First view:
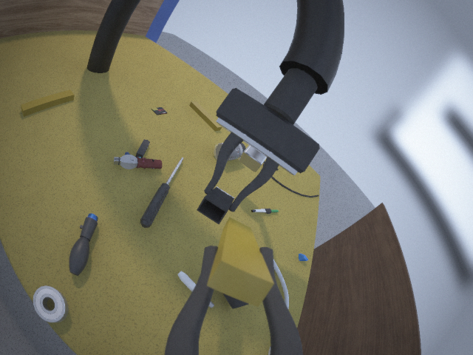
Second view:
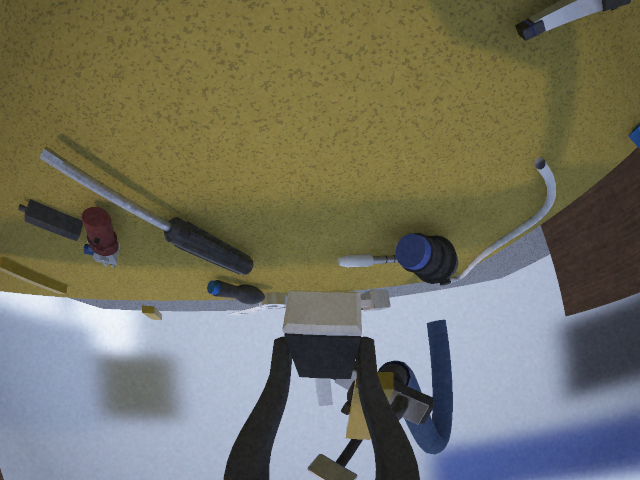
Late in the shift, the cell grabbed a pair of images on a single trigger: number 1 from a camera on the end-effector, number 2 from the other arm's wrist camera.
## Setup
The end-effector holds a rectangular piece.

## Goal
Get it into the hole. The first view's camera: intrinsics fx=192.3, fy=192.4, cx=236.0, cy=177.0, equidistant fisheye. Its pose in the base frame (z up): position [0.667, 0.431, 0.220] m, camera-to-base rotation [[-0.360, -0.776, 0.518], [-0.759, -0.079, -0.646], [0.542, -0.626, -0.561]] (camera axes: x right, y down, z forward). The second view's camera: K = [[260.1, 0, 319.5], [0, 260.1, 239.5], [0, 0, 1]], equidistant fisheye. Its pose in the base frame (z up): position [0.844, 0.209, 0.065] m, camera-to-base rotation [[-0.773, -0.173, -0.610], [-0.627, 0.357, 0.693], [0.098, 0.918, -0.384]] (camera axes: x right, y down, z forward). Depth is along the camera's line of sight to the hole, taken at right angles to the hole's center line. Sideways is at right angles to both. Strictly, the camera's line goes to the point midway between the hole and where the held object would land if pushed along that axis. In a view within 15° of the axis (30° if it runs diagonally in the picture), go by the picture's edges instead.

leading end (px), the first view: [237, 228]
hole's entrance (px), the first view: [211, 210]
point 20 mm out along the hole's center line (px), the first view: [206, 217]
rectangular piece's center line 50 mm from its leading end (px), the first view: [237, 243]
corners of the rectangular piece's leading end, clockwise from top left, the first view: [229, 216], [250, 227], [244, 239], [223, 228]
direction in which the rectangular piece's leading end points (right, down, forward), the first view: [-0.01, 0.06, 1.00]
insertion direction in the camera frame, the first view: [0.11, -0.13, 0.98]
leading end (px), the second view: [375, 380]
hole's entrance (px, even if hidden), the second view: [325, 363]
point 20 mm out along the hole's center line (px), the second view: [326, 374]
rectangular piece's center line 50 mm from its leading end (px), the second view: [365, 410]
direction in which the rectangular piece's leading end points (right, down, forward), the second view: [-0.02, -0.86, -0.50]
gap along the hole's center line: 16 mm
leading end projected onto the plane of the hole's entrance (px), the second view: [379, 372]
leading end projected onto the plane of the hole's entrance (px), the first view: [238, 222]

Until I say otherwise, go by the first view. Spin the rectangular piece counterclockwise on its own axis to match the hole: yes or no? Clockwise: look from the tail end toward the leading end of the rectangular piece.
no

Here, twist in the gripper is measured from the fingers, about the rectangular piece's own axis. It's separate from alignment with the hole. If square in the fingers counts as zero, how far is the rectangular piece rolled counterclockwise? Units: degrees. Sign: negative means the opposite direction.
-26

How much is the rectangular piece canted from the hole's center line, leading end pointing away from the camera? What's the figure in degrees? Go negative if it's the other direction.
13

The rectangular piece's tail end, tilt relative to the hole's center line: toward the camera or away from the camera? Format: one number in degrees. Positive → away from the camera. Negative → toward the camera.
-13

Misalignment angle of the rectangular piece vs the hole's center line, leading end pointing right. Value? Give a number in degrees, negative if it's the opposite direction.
-1

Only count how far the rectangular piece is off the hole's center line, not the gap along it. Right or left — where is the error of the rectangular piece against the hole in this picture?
Right

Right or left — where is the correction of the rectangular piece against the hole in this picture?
Left
